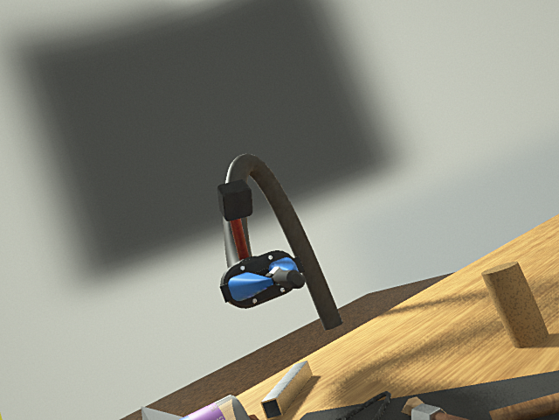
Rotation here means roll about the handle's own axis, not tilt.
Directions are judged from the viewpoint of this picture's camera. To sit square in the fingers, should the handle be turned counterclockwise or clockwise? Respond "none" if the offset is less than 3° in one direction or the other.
Clockwise

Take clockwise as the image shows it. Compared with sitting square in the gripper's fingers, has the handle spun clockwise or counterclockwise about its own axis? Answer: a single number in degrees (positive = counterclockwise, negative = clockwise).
27

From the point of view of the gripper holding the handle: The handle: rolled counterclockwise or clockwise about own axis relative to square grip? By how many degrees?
27° clockwise

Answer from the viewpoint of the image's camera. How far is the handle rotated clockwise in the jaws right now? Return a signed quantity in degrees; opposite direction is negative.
-27
